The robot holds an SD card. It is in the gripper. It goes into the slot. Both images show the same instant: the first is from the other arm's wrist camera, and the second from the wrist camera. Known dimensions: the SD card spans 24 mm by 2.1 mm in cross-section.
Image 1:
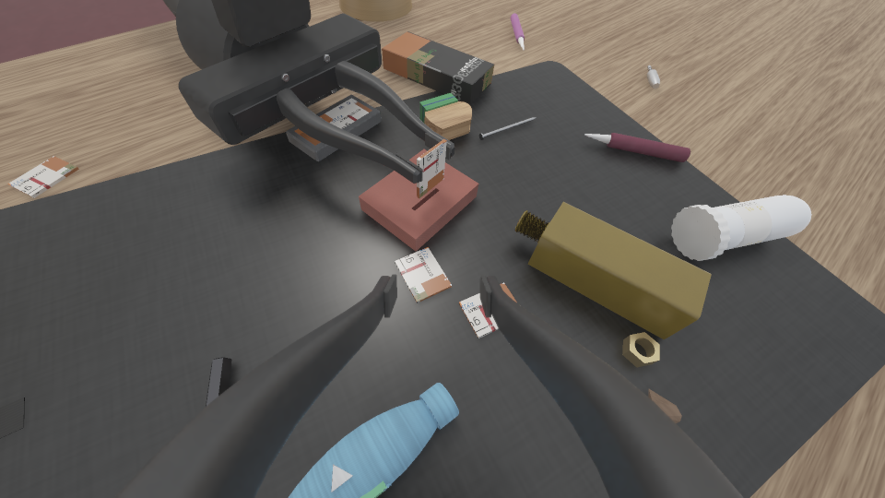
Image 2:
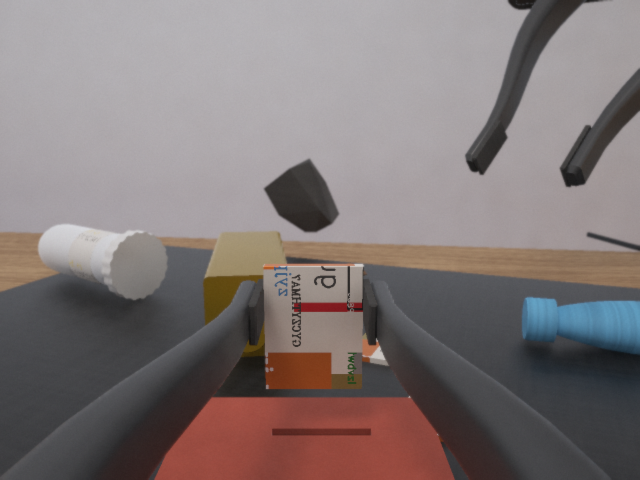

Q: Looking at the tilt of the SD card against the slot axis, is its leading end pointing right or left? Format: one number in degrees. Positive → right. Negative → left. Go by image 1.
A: 0

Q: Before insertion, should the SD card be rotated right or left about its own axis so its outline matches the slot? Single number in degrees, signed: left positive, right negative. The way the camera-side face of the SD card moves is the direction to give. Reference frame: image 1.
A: 0
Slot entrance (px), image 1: (425, 199)
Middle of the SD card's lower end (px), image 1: (430, 188)
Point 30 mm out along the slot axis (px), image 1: (426, 165)
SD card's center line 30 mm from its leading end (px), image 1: (431, 152)
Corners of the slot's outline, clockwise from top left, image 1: (411, 208), (436, 188), (439, 190), (414, 210)
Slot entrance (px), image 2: (321, 431)
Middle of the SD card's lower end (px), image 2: (313, 387)
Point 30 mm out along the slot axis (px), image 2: (321, 319)
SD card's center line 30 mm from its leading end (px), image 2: (313, 272)
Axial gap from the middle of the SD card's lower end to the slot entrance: 10.9 mm
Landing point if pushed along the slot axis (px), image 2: (313, 426)
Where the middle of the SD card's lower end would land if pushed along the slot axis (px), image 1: (430, 199)

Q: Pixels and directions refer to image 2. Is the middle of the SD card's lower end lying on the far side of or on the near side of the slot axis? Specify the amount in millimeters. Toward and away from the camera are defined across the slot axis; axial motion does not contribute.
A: Far side, 2.4 mm

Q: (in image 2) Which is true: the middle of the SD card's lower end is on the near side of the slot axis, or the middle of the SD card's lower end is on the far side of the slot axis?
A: Far side
